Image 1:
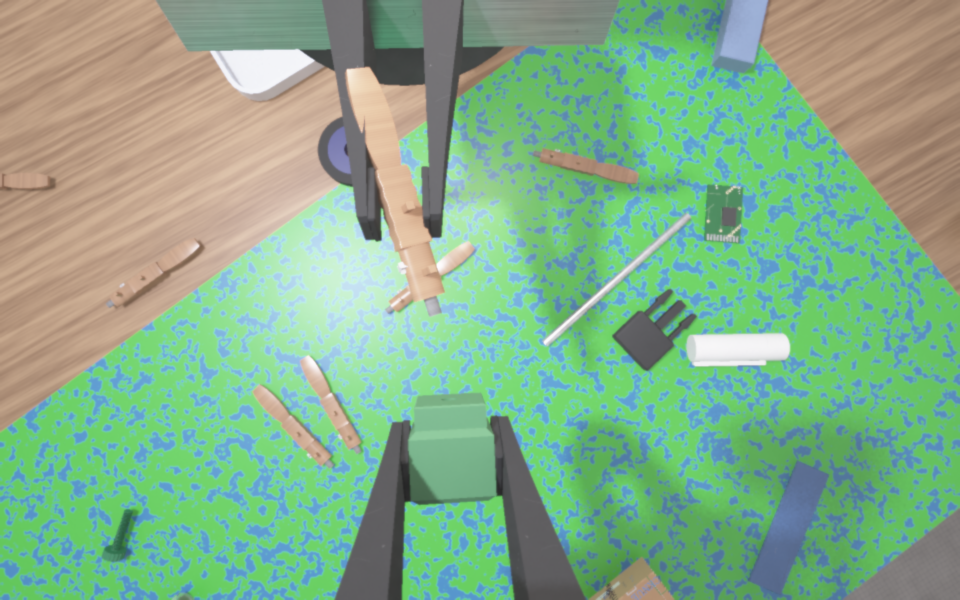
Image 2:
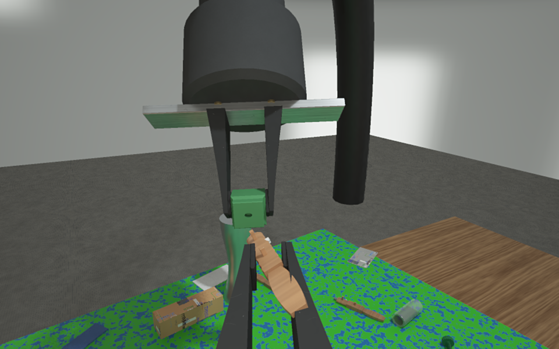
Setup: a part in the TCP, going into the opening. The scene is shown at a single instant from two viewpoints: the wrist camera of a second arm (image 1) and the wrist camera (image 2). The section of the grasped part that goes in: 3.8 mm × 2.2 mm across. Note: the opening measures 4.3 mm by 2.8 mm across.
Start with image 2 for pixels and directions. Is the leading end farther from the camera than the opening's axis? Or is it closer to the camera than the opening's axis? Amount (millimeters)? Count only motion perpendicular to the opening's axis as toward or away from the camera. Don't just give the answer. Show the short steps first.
Image 2: leading end at [252, 234], opening at [248, 215]
Image 1: leading end at [435, 315], opening at [449, 399]
Let g be the gap along the axis, d the offset away from image 2's camera, and s the offset to the right in image 2
s ≈ 3.0 mm
In image 2 it looks 9.6 mm out along the axis: 0.35 g + 0.94 d - 0.02 s = 9.6
In image 1 it looks 21.7 mm out along the axis: 0.98 g + 0.19 d + 0.03 s = 21.7
Solving: g = 21.6 mm, d = 2.2 mm
Answer: Farther, 2.2 mm
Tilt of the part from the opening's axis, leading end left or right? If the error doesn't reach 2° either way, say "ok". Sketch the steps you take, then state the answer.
Leading end at [252, 234]
50 mm back along its center line: [283, 285]
If it were straight, that would be at [249, 288]
The difference has a component of 34.8 px right
At about 2.65 px/mm, that's 34.8 / 2.65 = 13.1 mm
Its back end leans asin(13.1 / 50) = 15° that way, so its leading end points left
Answer: Left
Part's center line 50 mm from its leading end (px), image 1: [376, 130]
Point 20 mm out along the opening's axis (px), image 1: [446, 321]
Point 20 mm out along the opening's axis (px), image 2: [246, 228]
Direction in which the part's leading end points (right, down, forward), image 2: [-0.32, -0.22, 0.92]
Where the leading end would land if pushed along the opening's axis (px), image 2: [253, 219]
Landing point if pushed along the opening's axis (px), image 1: [439, 397]
